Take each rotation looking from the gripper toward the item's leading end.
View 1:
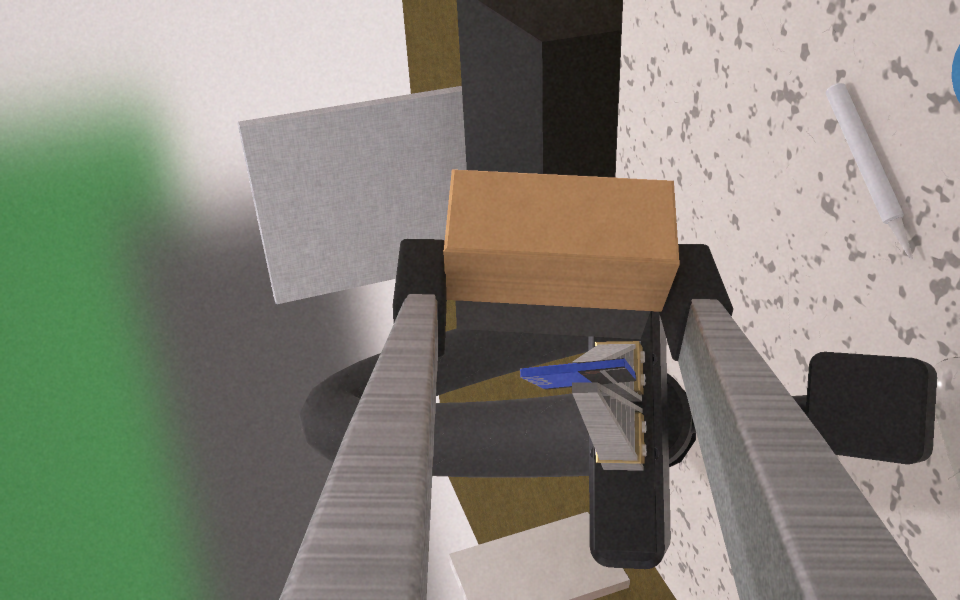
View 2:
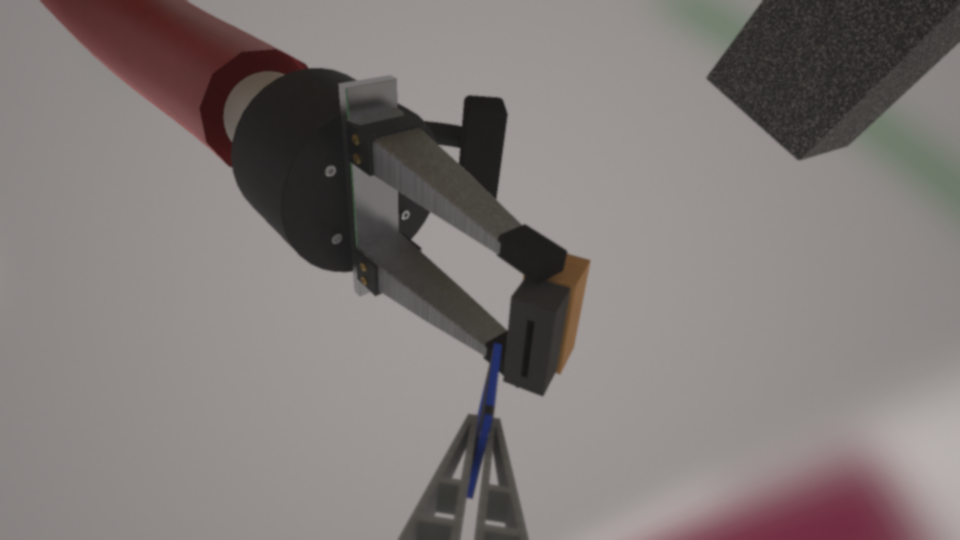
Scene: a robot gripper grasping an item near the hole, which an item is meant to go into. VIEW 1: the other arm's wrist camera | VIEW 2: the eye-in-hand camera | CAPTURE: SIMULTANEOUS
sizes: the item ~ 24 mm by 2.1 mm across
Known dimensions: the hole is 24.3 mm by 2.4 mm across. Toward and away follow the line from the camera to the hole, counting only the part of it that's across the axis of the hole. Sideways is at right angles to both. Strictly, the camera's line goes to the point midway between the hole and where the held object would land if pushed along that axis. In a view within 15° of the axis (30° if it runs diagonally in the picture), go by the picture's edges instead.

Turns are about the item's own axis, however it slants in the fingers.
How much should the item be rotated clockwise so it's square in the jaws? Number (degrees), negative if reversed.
-5.1

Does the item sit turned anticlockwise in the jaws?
no
